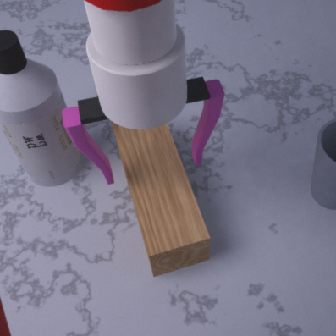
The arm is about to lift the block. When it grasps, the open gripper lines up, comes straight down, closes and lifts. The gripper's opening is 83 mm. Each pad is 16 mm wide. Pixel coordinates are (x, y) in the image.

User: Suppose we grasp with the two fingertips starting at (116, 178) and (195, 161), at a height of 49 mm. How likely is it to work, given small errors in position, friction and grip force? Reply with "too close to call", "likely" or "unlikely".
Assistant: too close to call
